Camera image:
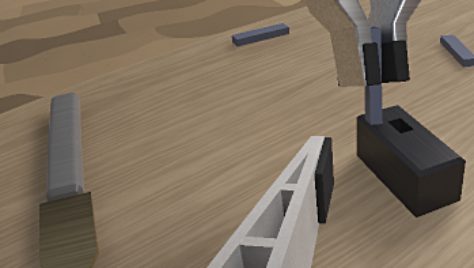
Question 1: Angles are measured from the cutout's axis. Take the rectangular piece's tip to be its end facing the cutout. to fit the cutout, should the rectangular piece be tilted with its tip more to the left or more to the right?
left

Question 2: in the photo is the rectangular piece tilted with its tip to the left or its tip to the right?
right

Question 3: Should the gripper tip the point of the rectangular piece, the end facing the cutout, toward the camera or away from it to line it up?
Away from it

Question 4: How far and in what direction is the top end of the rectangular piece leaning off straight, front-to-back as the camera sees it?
16° away from the camera

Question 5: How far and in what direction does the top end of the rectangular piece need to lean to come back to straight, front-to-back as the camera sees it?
16° toward the camera

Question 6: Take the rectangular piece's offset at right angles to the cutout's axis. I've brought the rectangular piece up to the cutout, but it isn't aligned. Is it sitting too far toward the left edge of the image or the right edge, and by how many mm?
The left edge, 10.5 mm

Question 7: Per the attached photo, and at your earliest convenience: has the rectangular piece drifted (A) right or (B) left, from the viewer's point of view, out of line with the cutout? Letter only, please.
B
